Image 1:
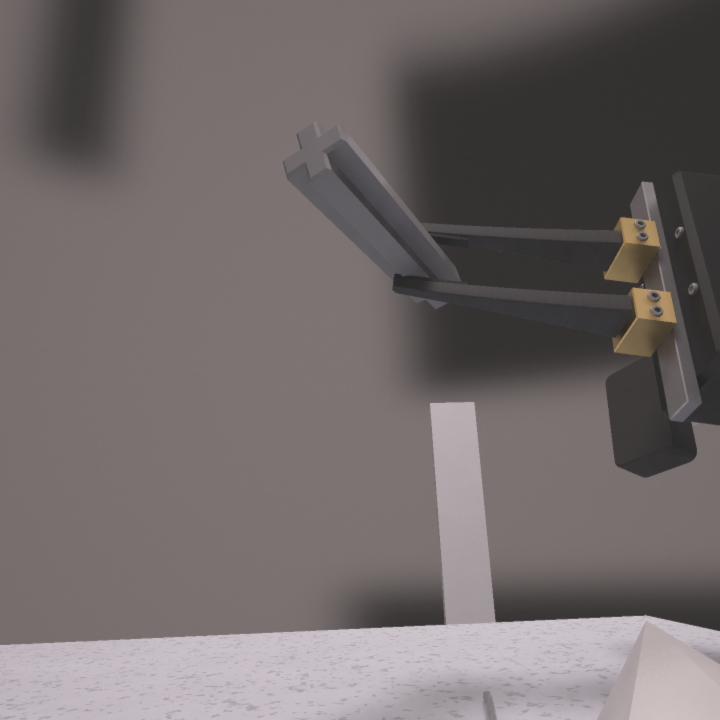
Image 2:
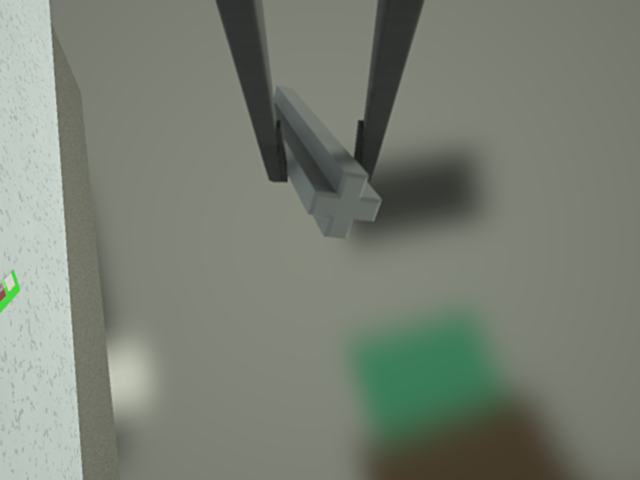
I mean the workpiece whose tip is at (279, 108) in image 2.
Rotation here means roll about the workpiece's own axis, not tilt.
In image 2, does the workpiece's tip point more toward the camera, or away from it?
away
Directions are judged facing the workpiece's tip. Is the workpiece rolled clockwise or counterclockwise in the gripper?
counterclockwise
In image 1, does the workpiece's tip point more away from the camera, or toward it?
toward
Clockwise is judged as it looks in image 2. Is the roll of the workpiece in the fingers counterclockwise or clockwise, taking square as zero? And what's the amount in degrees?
16 deg clockwise
